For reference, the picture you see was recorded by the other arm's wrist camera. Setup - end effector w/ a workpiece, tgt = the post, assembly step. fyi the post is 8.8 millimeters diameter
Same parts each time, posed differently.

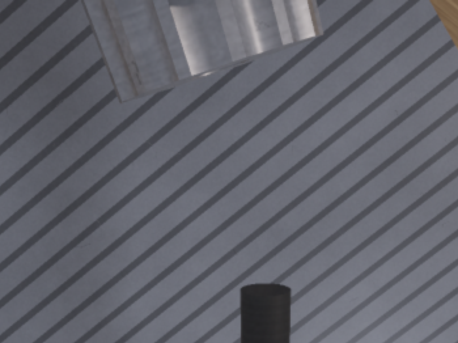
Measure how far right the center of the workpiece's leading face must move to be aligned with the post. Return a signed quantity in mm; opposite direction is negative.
7
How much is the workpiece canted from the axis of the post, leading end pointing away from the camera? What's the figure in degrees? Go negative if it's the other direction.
6
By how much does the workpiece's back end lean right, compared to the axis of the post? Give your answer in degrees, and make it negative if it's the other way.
-17
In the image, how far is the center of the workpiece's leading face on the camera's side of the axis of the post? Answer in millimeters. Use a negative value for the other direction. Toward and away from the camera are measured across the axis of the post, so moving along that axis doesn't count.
7

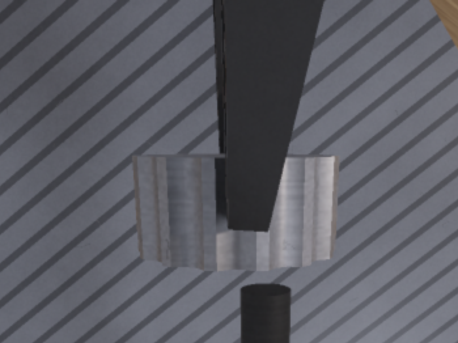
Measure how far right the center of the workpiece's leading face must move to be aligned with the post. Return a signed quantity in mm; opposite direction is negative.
5
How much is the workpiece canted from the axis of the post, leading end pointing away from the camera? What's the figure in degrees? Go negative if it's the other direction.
0
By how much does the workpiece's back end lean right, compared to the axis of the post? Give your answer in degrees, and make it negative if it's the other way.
0
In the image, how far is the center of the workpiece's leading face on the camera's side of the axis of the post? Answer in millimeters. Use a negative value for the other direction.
8

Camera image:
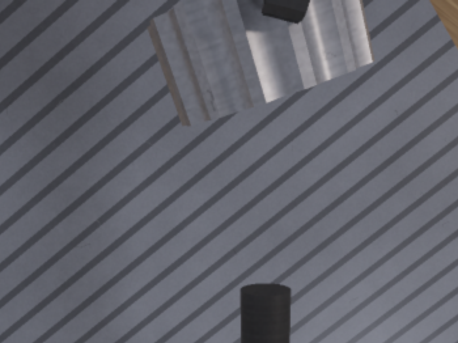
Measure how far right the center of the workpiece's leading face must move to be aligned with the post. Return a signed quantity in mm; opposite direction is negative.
-1
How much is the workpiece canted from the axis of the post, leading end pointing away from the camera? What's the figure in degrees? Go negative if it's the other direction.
7
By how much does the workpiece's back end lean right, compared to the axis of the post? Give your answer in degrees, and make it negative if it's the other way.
-18
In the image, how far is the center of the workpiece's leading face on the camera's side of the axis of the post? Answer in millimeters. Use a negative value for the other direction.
2

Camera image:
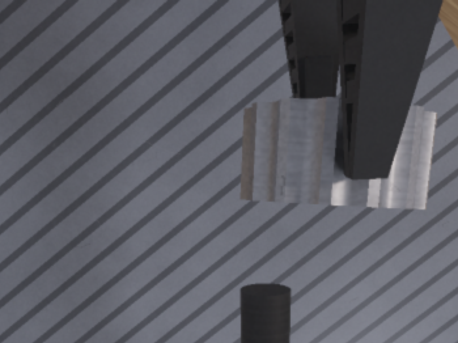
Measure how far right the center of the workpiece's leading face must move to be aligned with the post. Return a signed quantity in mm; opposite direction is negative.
-11
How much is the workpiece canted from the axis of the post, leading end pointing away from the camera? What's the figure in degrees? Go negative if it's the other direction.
-5
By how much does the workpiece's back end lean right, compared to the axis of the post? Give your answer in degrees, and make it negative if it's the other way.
2
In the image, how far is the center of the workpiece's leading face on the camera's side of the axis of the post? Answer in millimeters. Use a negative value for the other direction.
-1

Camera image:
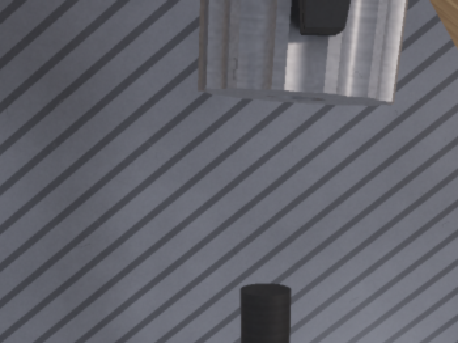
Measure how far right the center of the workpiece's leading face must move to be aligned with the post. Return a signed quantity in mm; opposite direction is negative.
-4
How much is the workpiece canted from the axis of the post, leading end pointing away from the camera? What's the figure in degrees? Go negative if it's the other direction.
1
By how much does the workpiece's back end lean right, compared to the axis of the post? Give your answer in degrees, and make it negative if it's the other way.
4
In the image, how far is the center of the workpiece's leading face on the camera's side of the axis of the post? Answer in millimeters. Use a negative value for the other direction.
0

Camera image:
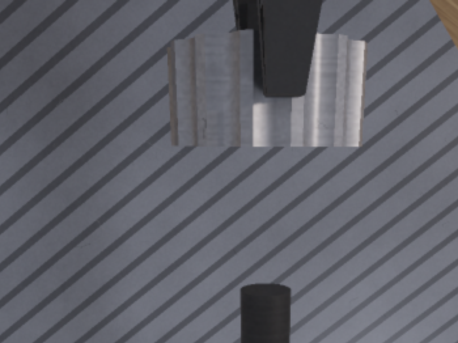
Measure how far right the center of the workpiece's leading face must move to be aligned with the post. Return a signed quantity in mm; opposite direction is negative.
0
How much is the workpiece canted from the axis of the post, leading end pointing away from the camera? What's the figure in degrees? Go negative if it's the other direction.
0
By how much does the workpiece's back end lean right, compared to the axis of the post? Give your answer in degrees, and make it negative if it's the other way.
0
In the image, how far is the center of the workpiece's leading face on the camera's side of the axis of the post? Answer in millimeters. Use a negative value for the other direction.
0
